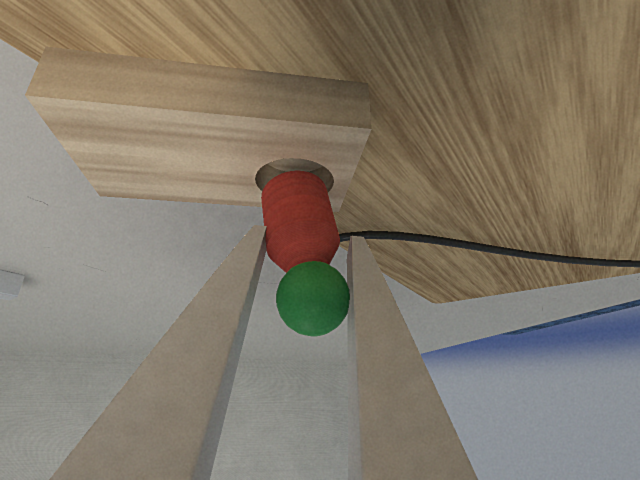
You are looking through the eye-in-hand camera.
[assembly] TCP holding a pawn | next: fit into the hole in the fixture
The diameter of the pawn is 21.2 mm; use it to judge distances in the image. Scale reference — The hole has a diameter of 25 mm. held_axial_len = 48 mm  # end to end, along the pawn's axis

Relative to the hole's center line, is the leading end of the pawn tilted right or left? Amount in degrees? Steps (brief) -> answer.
Leading end at [294, 195]
30 mm back along its center line: [308, 271]
If it were straight, that would be at [291, 285]
The difference has a component of 15.5 px right
At about 3.59 px/mm, that's 15.5 / 3.59 = 4.3 mm
Its rear end leans asin(4.3 / 30) = 8° that way, so its leading end points left
Final answer: left, 8 deg
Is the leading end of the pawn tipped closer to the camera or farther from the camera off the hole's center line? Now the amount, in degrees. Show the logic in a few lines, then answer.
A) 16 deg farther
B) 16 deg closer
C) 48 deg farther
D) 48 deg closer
If it were straight, the pawn would be seen about 59° from end-on
It's seen about 43° from end-on
Its rear end leans 59 - 43 = 16° closer to the camera, so its leading end points farther from the camera
Final answer: A
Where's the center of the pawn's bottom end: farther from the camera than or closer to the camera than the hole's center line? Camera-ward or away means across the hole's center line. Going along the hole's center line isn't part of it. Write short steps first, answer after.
Leading end at [294, 195], hole at [294, 182]
Gap along the axis ≈ 3.3 mm
Pushed straight in, it lands at [294, 186]
Its miss has a component of 4.8 px farther from the camera
Scale that way ≈ 1.7 px/mm
Offset = 4.8 / 1.7 = 2.8 mm
Final answer: farther
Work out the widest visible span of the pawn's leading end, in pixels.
63 px
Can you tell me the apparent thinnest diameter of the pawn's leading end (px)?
46 px
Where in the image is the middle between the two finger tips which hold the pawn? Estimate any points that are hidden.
[308, 241]
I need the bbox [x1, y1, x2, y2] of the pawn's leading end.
[262, 171, 325, 217]
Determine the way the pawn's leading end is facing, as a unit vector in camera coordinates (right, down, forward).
[-0.17, -0.75, 0.63]
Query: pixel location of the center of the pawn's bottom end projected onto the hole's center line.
[294, 190]
